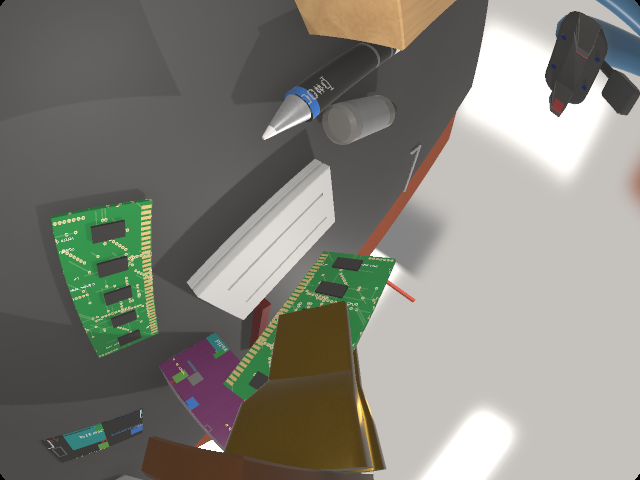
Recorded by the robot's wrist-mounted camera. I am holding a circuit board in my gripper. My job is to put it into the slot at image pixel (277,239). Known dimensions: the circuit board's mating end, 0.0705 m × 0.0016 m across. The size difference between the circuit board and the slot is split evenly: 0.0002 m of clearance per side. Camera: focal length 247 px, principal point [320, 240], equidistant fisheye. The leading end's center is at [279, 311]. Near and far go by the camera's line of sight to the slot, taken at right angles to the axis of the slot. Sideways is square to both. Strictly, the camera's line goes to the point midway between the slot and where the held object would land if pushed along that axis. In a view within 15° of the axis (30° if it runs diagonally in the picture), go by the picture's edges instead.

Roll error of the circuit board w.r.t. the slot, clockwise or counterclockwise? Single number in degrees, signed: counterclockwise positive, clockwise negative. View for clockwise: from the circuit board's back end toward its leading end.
-15

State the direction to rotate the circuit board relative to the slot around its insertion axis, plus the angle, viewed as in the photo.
counterclockwise, 15°

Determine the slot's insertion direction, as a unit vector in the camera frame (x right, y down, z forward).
[-0.75, -0.54, 0.38]

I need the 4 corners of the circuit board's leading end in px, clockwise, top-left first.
[321, 253], [322, 255], [227, 382], [225, 380]

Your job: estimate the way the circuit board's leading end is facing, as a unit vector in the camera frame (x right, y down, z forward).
[-0.81, -0.06, 0.58]

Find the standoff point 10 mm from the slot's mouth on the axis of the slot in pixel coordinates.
[291, 250]

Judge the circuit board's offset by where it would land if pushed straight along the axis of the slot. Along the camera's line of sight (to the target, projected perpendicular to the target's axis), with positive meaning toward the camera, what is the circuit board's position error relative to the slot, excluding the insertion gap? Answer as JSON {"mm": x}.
{"mm": 16.9}

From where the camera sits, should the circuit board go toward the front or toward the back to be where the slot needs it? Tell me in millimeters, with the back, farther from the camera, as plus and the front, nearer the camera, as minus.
+16.9 mm

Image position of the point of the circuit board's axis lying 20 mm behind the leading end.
[322, 325]

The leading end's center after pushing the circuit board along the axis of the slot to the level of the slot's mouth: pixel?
[230, 263]

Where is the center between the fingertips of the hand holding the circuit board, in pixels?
[316, 318]

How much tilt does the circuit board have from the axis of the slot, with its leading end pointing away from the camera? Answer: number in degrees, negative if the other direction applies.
23

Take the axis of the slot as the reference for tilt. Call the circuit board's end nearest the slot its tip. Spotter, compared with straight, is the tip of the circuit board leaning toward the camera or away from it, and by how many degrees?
Away from the camera, 23°

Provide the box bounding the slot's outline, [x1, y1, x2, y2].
[229, 193, 321, 289]

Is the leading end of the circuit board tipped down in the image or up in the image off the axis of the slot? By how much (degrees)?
21° down

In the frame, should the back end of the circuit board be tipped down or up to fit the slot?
down

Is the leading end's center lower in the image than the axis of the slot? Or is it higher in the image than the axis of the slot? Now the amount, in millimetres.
23.5 mm lower

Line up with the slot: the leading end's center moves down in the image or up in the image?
Up

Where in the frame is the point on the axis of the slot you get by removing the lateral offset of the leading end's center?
[325, 276]

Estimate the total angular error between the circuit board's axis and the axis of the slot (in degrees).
30
